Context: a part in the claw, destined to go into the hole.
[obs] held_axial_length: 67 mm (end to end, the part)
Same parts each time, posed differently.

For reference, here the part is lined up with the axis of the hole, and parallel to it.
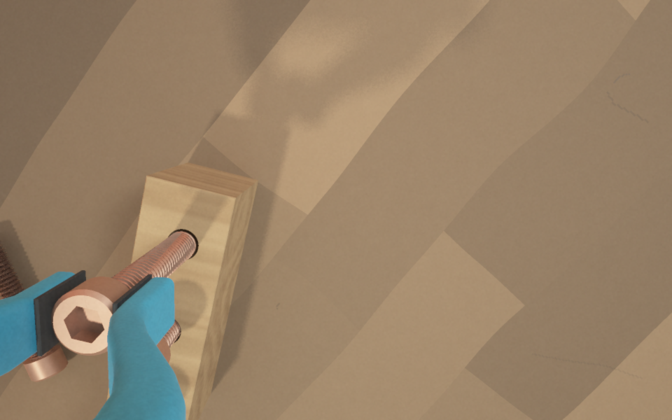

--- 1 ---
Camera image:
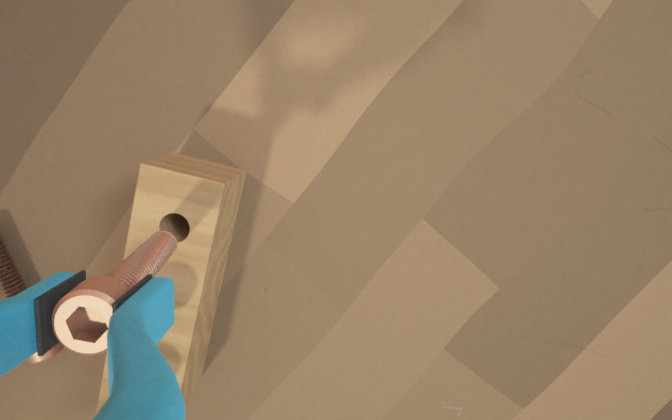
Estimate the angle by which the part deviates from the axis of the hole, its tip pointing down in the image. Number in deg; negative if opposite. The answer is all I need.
-1
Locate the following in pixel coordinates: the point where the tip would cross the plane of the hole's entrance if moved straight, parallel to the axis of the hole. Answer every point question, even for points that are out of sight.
(174, 235)
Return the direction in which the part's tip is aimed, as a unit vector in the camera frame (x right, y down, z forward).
[-0.10, -0.20, 0.97]

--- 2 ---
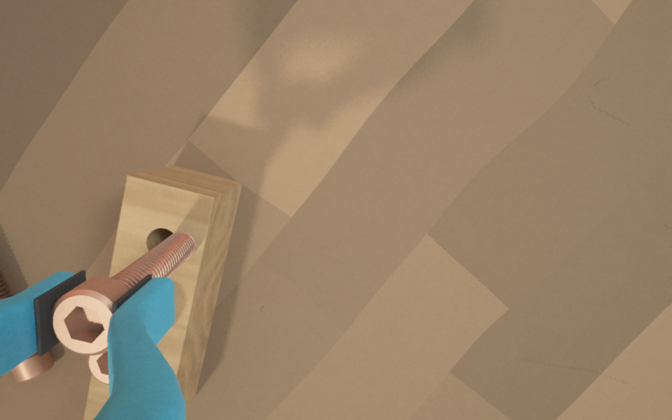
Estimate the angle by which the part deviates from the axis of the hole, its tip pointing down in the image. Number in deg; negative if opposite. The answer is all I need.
-1
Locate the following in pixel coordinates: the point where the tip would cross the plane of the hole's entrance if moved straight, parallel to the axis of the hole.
(184, 243)
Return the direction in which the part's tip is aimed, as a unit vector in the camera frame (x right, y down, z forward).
[0.01, -0.20, 0.98]

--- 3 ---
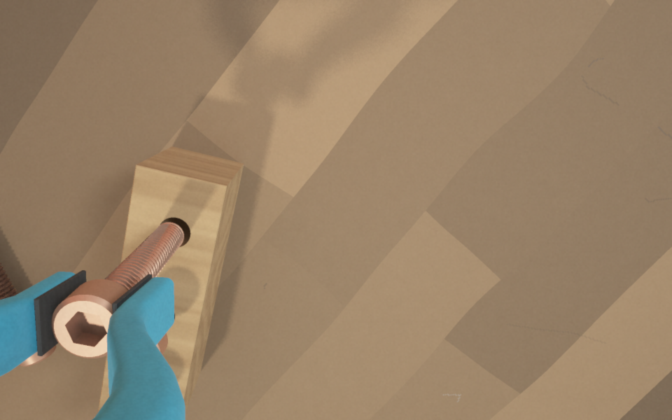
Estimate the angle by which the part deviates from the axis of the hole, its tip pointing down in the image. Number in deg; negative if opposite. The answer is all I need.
0
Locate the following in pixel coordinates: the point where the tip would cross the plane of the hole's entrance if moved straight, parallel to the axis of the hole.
(172, 232)
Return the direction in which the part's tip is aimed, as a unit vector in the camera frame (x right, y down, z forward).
[-0.05, -0.26, 0.96]

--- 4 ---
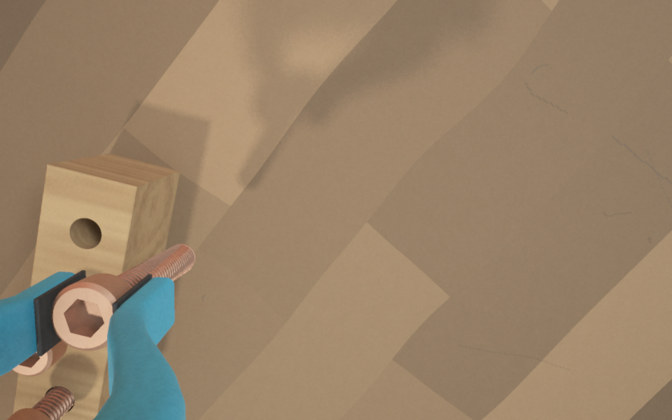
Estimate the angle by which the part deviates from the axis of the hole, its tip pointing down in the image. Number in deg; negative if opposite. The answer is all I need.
5
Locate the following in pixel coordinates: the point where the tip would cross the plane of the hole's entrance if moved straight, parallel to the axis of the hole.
(183, 256)
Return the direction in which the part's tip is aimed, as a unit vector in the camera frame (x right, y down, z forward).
[0.00, -0.11, 0.99]

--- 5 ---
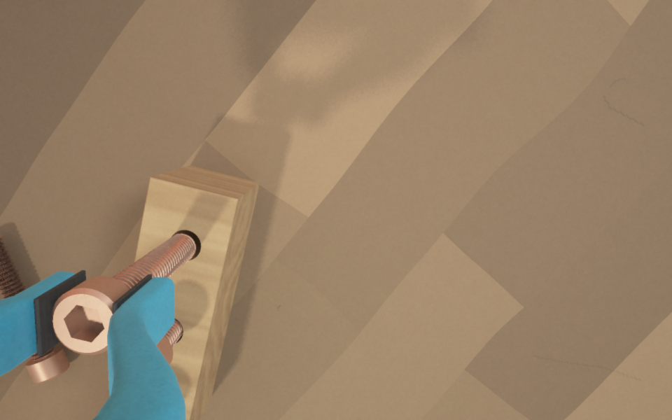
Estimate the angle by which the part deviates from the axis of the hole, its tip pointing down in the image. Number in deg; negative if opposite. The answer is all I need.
0
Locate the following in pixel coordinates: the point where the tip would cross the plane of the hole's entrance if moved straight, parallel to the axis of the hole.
(184, 245)
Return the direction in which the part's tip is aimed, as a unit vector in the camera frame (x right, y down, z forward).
[0.01, -0.18, 0.98]

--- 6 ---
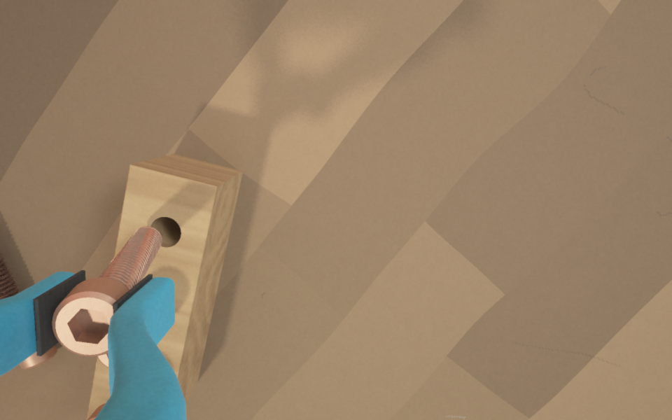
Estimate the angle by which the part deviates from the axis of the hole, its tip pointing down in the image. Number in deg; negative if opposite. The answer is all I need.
-2
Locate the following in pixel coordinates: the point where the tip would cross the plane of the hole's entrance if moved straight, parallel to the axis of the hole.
(154, 235)
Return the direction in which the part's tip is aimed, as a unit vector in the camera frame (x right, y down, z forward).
[-0.18, -0.23, 0.96]

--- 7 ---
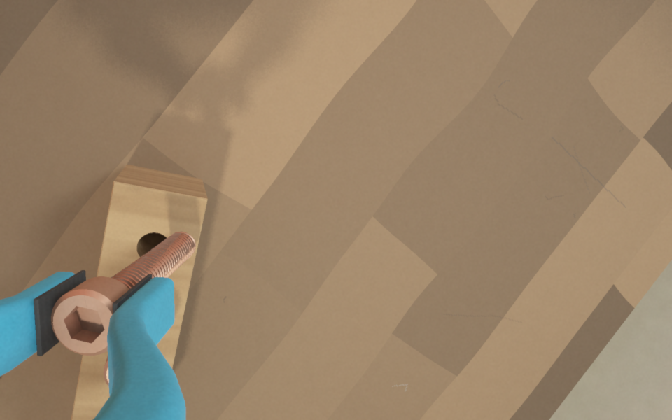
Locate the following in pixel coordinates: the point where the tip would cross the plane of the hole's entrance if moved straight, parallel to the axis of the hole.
(182, 241)
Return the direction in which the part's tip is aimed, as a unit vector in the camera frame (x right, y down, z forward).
[0.01, -0.20, 0.98]
